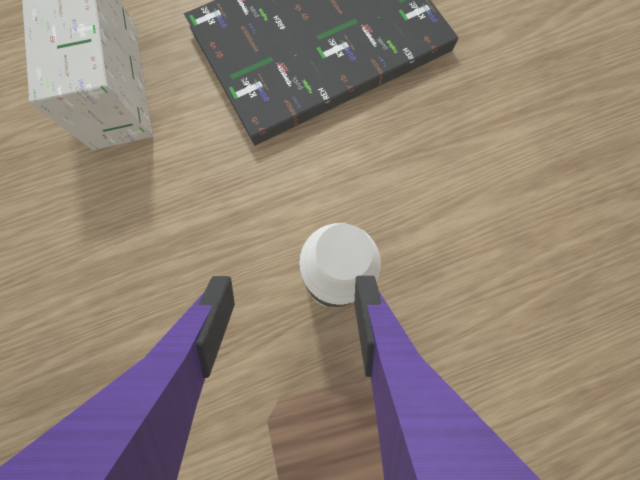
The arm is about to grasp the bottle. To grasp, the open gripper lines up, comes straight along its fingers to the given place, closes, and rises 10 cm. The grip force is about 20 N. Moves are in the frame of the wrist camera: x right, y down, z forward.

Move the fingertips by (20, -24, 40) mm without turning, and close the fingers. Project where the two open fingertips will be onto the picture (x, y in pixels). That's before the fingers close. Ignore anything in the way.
(292, 233) and (386, 233)

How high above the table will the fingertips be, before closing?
100 mm

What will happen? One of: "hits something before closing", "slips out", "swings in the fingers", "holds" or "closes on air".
holds
